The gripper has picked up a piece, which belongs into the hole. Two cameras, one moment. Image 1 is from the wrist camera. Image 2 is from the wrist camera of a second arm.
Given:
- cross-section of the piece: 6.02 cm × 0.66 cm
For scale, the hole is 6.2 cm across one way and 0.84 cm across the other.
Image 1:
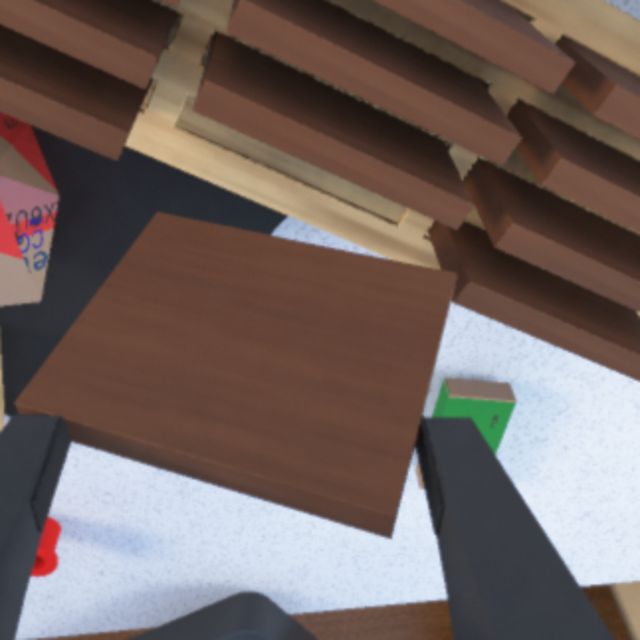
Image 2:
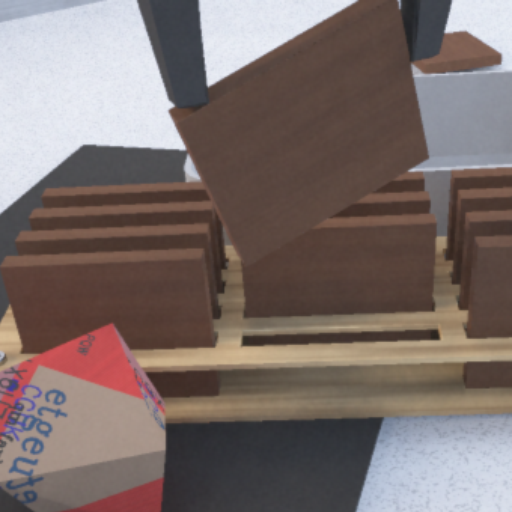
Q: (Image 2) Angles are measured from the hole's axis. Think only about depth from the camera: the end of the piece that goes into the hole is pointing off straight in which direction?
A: Away from the camera

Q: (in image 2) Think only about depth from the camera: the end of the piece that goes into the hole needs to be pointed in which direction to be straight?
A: Toward the camera

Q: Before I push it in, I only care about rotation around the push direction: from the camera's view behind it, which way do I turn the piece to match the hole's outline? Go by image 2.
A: Clockwise

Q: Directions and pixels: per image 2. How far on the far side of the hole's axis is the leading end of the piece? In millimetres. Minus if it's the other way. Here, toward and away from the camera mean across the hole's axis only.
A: 0.2

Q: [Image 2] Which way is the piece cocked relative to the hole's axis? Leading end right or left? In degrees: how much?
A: right, 13°

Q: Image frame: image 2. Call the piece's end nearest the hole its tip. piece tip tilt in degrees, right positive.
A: 13

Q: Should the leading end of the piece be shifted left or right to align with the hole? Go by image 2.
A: right
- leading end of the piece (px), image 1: (299, 253)
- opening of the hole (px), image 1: (298, 164)
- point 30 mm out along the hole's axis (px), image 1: (302, 222)
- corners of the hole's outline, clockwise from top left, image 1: (187, 95), (415, 199), (398, 226), (174, 126)
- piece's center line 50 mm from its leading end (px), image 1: (195, 462)
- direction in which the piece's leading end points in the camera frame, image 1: [0.34, -0.66, 0.67]
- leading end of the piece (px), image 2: (333, 206)
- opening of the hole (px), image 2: (339, 334)
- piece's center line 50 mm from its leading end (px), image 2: (283, 56)
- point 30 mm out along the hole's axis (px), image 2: (338, 249)
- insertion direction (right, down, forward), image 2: [0.06, 0.81, 0.58]
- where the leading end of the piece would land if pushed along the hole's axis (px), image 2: (336, 334)
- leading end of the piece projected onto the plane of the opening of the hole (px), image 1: (294, 161)

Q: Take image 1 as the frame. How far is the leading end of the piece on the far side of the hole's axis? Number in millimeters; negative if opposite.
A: -0.8
